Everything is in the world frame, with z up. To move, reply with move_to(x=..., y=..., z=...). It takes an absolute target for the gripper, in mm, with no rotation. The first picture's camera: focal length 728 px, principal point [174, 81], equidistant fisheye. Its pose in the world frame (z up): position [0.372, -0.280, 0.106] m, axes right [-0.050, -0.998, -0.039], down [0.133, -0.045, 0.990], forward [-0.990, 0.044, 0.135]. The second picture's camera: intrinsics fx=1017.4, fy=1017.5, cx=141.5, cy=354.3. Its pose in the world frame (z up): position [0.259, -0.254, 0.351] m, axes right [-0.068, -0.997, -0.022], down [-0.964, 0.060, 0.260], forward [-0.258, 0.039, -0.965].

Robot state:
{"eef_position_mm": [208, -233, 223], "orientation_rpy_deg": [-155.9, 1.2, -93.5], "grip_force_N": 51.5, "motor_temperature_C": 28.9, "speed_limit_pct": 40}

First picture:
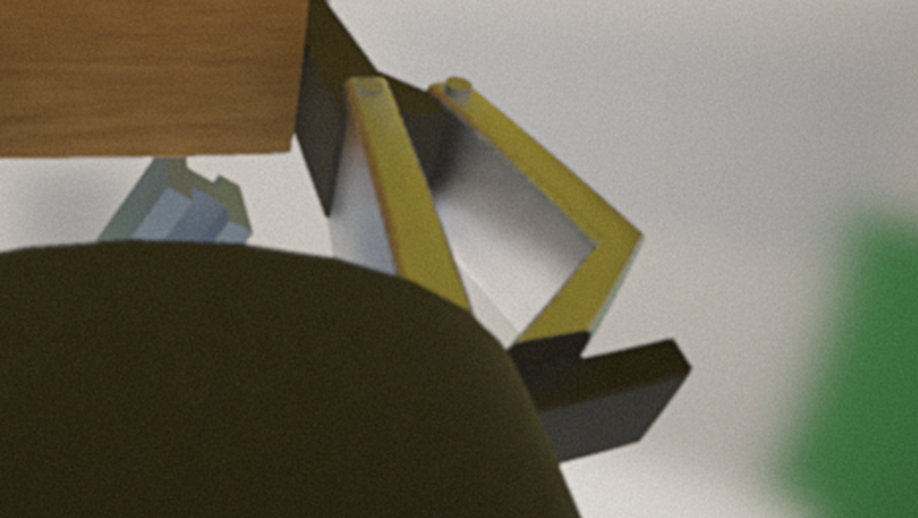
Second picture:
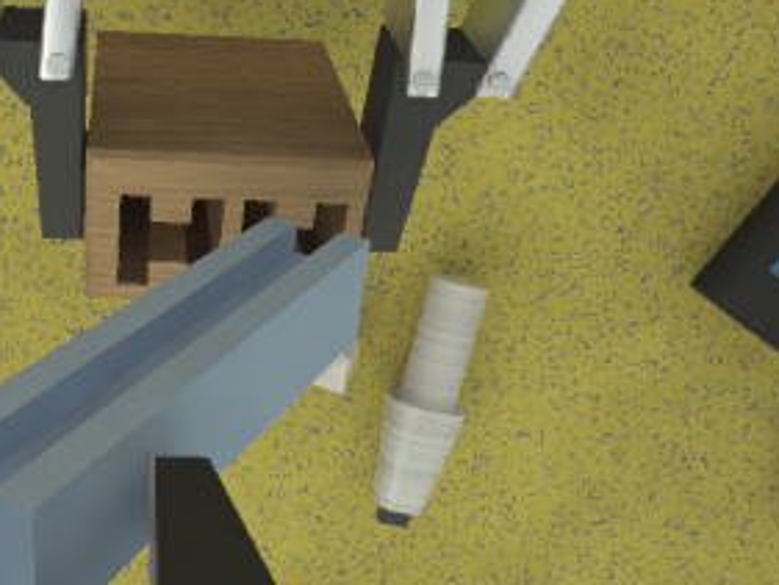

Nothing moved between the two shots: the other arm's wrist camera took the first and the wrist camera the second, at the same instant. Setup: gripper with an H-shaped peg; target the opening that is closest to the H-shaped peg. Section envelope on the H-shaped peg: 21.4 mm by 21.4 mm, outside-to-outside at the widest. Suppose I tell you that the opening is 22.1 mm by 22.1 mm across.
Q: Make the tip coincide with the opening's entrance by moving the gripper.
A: move_to(x=211, y=-231, z=204)
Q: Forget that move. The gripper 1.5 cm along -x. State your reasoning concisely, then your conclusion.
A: Now at [208, -233, 223]
Move by [-15, 0, 0]
x: 208 - 15 = 193
y: -233 + 0 = -233
z: 223 + 0 = 223
Final answer: move_to(x=193, y=-233, z=223)
